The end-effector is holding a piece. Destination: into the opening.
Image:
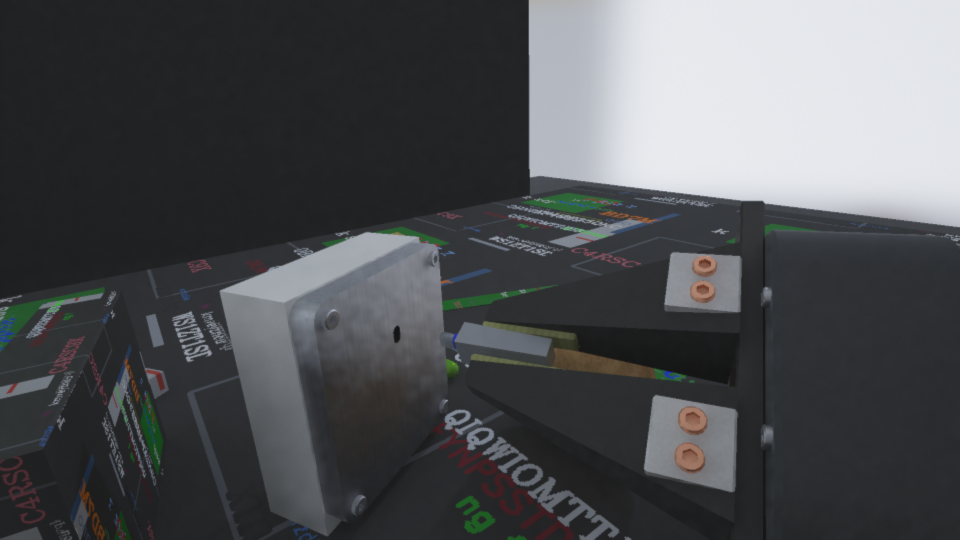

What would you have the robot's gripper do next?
Roll the piece 22 degrees clockwise, as seen from its rear end. Shift the piece 0.0012 m down in the image and 0.0008 m away from the camera. Then push it straight in.

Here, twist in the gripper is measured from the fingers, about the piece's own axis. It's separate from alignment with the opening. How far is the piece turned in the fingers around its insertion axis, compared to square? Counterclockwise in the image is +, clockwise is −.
-14°

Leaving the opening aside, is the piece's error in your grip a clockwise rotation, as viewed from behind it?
Yes

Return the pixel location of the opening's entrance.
(396, 334)

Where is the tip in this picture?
(442, 339)

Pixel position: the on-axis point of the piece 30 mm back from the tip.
(530, 353)

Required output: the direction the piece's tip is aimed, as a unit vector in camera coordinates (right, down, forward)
[-0.90, -0.08, 0.43]

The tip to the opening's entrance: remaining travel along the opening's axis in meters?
0.0181 m

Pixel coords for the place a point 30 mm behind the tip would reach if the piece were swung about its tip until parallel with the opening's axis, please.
(530, 355)

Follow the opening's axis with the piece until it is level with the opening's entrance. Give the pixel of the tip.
(396, 330)
